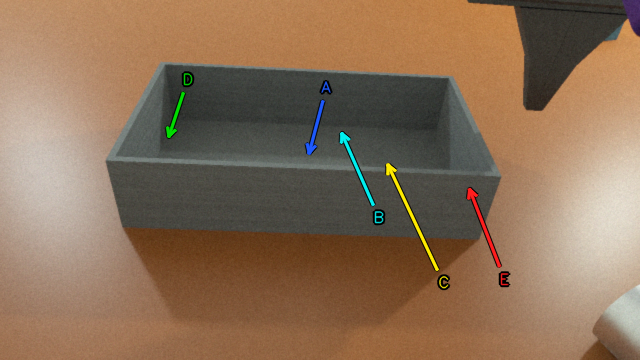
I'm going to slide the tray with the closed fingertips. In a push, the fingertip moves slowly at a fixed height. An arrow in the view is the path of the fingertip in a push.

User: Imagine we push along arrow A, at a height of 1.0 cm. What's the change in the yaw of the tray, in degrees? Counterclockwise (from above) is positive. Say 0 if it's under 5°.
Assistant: 0
